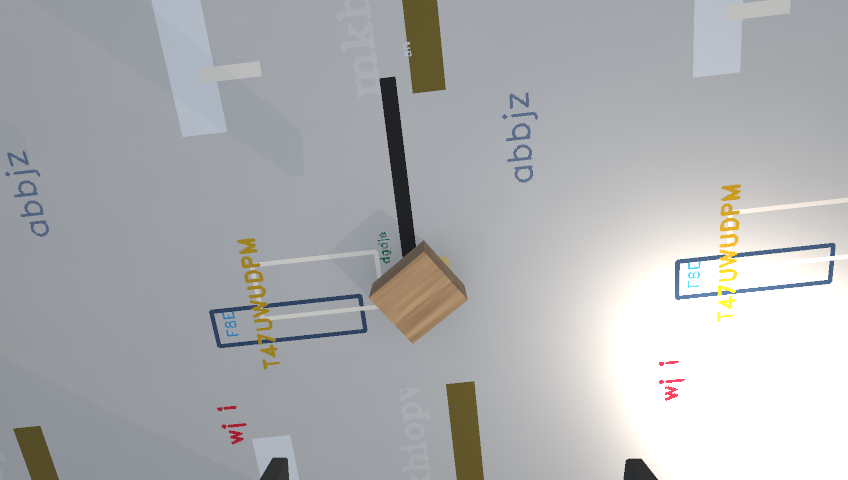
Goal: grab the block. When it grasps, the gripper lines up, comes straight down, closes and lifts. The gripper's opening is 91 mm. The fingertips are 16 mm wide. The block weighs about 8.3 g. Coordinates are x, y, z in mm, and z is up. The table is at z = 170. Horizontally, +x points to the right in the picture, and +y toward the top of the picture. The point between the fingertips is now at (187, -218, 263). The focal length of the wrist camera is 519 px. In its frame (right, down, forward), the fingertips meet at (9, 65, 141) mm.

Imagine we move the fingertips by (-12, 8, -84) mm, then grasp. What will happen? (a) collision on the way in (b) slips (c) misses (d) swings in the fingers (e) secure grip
b

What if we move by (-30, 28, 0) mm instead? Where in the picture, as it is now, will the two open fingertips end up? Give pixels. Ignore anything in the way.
(166, 388) and (518, 390)
